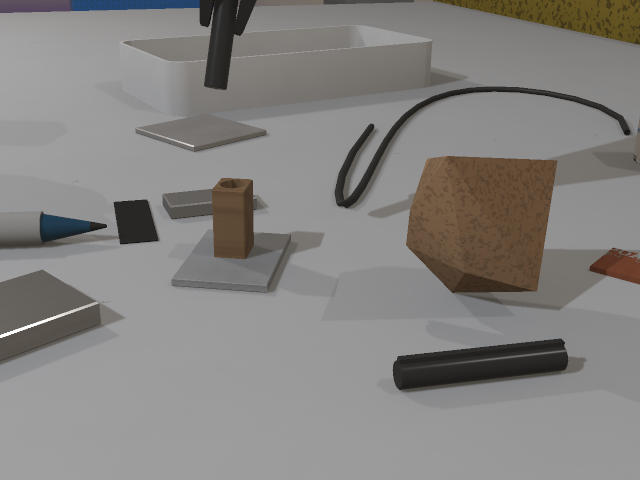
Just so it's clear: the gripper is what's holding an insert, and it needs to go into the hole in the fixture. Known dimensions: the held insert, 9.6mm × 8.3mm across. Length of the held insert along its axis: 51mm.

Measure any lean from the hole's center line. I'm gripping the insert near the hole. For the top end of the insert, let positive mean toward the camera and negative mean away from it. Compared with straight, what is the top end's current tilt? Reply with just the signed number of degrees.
-16
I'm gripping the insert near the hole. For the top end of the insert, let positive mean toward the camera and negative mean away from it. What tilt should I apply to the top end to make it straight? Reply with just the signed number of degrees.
16
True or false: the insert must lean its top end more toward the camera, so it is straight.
True
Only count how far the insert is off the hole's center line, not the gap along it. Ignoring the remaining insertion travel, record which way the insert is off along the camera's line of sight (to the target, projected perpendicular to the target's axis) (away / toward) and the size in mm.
Away, 1.8 mm
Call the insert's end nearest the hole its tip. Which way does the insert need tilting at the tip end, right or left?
Right
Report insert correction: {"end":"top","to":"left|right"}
{"end":"top","to":"left"}
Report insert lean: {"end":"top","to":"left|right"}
{"end":"top","to":"right"}
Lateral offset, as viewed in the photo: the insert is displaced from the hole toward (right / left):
Left
